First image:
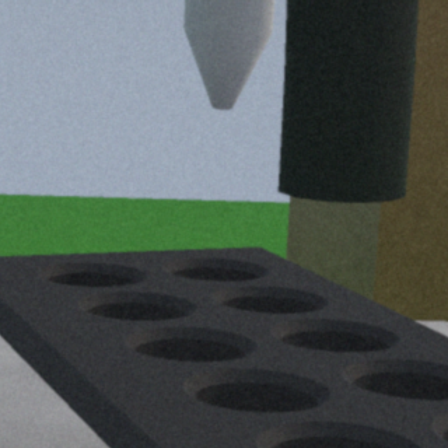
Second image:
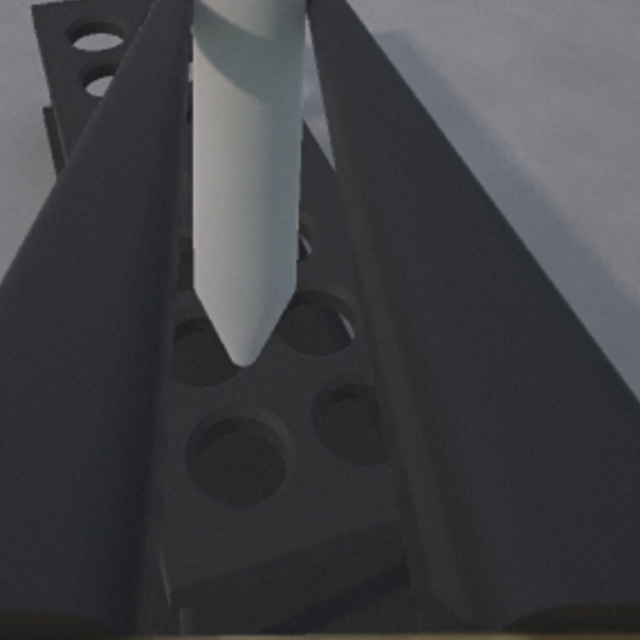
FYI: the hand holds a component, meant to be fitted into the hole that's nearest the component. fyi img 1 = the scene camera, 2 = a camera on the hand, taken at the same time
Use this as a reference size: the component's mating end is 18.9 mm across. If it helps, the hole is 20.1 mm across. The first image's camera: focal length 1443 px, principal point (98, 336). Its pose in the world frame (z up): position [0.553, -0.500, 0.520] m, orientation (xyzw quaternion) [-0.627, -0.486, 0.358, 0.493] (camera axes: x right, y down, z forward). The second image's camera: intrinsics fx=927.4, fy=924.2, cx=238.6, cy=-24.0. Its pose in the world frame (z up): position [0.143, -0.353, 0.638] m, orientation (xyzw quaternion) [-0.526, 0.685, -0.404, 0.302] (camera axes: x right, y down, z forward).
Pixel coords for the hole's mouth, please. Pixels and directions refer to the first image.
(215, 269)
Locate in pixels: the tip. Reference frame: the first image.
(222, 106)
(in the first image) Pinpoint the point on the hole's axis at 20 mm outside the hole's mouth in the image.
(220, 179)
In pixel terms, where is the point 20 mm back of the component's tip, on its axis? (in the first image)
(228, 15)
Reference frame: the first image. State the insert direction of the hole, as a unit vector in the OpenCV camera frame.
[-0.03, 0.97, 0.26]
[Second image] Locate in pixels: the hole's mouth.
(241, 453)
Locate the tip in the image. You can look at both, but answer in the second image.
(243, 357)
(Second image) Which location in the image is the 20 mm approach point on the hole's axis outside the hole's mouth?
(242, 392)
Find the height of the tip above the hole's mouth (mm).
35.4 mm
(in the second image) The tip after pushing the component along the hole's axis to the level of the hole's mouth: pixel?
(241, 470)
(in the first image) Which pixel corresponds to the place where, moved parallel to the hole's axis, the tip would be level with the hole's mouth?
(214, 265)
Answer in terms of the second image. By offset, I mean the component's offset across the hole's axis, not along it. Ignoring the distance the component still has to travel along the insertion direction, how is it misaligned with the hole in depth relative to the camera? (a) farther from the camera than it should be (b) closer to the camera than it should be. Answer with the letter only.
b
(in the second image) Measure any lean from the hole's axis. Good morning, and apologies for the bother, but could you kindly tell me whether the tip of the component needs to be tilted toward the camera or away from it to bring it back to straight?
Away
